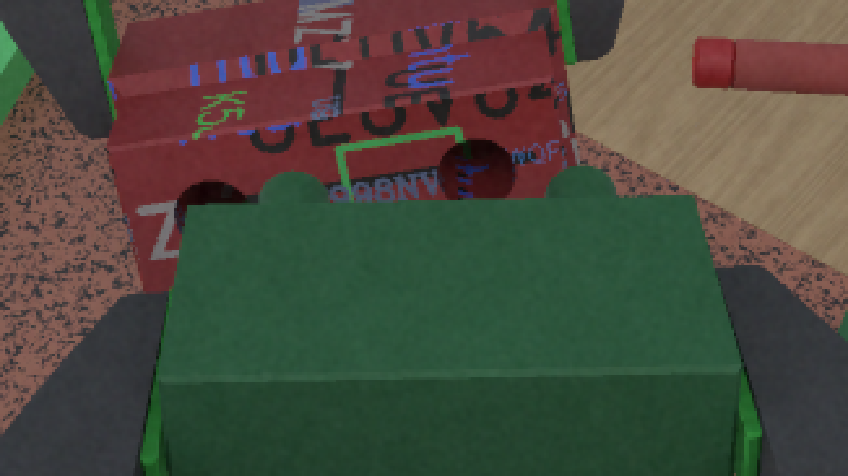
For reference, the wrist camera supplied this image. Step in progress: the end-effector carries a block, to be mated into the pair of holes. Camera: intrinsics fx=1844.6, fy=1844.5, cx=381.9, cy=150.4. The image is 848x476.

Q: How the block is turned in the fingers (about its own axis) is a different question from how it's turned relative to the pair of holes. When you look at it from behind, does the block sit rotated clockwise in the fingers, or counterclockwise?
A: clockwise
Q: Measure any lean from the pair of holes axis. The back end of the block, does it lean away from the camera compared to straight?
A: Yes
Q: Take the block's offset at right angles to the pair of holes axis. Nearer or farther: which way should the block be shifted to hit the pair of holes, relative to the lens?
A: Farther
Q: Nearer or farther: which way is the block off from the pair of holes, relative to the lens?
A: Nearer
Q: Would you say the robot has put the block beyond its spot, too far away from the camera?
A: No
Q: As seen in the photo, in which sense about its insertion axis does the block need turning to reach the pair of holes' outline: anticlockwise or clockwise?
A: anticlockwise
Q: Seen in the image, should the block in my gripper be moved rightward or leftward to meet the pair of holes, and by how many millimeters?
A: Leftward, 8.5 mm
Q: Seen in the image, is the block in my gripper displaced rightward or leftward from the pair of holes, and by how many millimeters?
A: Rightward, 8.5 mm
